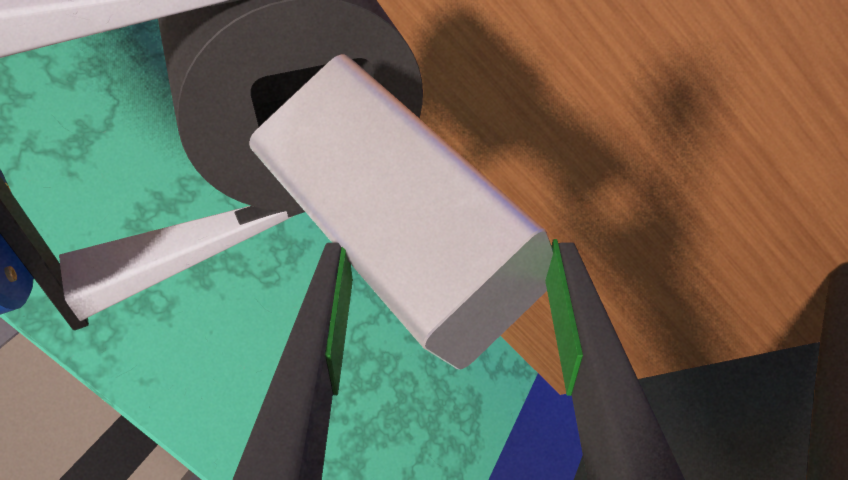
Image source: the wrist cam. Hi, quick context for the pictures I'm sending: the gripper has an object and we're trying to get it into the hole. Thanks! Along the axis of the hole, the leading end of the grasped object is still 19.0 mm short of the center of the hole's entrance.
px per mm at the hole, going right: 2.8
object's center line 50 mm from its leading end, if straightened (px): [370, 234]
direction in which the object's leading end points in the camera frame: [-0.62, -0.64, 0.45]
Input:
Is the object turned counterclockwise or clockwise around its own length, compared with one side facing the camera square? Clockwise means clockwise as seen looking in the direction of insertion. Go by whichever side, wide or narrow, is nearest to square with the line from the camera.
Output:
clockwise
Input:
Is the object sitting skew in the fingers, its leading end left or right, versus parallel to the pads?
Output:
left
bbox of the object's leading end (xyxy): [244, 49, 390, 197]
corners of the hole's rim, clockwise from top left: [246, 79], [372, 54], [379, 153], [271, 179]
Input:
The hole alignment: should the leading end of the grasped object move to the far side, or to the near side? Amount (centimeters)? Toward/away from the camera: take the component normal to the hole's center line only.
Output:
far side, 1.0 cm
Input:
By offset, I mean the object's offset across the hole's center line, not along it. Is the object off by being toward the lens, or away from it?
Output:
Toward the lens, 10 mm.
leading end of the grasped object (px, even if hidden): [324, 129]
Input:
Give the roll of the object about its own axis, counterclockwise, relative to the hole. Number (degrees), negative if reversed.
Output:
26.1
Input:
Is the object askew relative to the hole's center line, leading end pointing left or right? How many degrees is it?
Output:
left, 15.7°
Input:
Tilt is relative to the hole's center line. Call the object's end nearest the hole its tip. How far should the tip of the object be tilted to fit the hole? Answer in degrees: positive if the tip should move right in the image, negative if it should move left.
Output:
+15.7°
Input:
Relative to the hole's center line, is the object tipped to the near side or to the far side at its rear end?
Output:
far side
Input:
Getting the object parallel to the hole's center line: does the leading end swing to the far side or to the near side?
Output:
far side
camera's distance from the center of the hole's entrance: 22.4 cm
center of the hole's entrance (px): [319, 120]
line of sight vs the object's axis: 48.5°
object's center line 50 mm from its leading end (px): [418, 225]
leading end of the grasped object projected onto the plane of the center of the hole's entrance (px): [310, 98]
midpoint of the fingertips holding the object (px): [449, 259]
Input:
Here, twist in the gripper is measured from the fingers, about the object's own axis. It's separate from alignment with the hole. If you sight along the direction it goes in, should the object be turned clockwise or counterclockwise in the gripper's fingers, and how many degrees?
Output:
Clockwise, 22.3 degrees
